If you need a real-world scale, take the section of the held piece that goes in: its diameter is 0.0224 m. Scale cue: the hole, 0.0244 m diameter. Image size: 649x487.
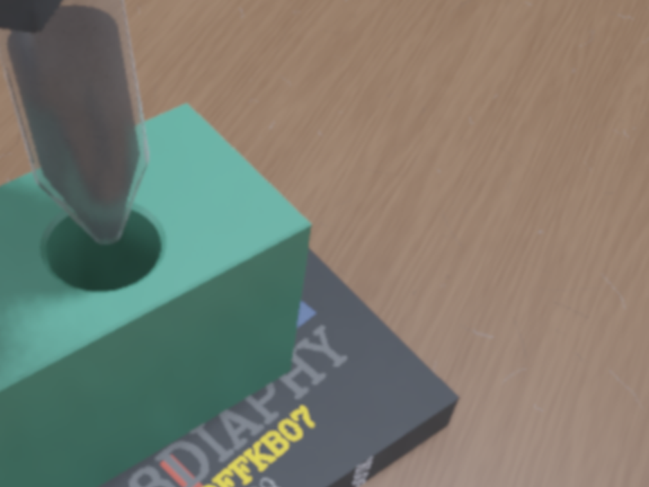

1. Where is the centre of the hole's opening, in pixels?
[103, 243]
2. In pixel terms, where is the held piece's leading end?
[107, 234]
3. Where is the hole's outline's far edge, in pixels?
[99, 201]
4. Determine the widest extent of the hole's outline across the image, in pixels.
116
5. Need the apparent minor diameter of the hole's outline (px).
86
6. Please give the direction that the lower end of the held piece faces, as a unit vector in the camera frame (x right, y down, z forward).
[0.07, 0.67, 0.74]
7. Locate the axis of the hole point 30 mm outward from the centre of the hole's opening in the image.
[92, 137]
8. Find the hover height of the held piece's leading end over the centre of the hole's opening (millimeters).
3.6
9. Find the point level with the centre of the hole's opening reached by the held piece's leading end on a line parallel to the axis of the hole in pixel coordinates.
[108, 245]
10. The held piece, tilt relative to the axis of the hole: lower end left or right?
right
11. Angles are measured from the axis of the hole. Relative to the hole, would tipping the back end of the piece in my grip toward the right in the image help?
Yes
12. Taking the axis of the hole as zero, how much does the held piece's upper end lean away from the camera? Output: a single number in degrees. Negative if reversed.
3
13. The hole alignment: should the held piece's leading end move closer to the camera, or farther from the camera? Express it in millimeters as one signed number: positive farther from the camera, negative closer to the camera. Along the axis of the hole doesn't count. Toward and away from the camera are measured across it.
0.8
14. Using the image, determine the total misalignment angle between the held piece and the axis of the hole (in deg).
6
